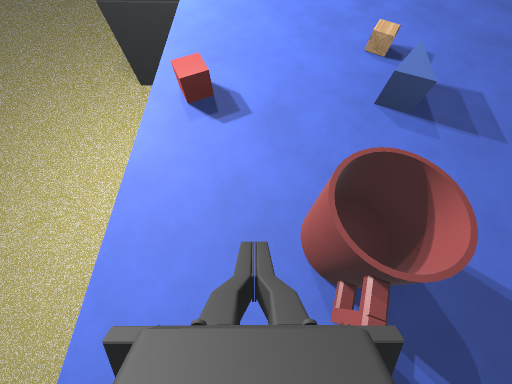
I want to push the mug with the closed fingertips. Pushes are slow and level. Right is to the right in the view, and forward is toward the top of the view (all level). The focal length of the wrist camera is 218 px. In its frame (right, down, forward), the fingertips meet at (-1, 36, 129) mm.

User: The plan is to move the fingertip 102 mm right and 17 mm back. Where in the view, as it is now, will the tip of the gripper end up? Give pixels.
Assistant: (436, 284)

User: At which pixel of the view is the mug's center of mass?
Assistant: (361, 236)

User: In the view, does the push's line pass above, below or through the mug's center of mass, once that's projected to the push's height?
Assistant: Below it

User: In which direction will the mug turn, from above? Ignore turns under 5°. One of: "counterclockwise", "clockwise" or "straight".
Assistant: counterclockwise

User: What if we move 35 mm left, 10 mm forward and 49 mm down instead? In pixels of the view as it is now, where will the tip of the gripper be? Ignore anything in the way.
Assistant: (211, 251)
